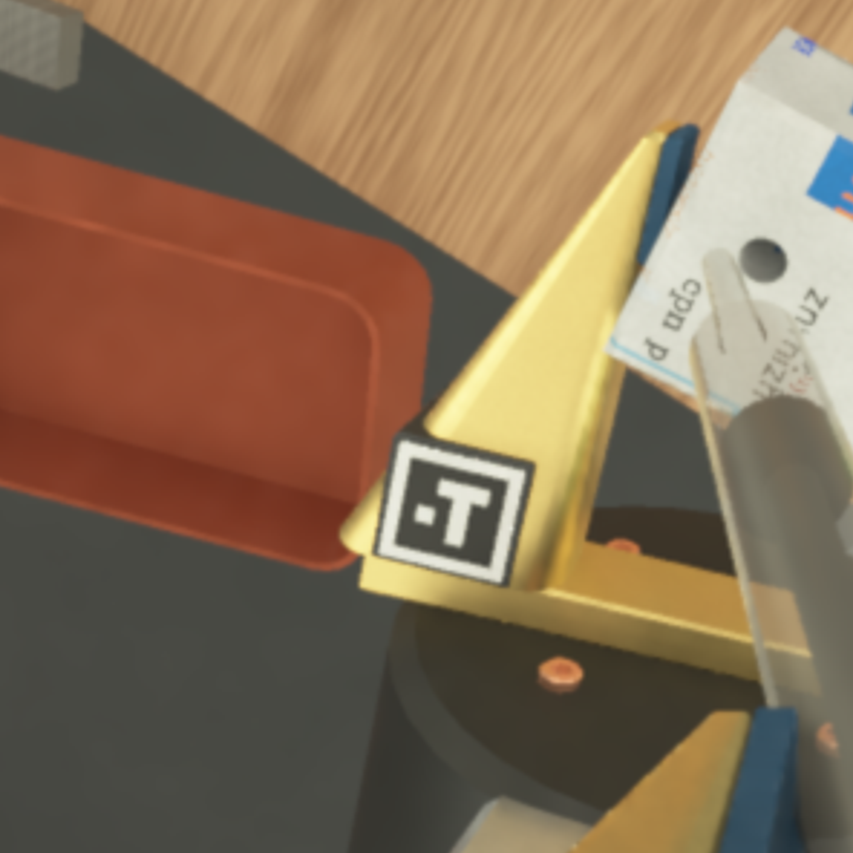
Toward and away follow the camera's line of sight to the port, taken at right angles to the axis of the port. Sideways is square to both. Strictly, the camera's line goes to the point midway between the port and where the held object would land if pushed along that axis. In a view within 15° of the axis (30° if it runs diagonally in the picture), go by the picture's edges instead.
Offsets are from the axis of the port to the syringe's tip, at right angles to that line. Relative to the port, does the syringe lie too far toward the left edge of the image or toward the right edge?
It lies too far toward the left edge.
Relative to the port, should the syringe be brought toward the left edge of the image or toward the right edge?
It should be brought toward the right edge.
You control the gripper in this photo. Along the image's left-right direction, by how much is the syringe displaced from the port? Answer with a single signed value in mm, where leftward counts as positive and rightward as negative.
+4.0 mm
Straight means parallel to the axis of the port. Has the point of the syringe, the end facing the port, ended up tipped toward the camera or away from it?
Away from it
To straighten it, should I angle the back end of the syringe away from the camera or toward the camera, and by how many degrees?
Away from the camera, 11 degrees
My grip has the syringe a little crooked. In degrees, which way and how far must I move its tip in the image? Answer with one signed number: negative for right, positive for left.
-17°
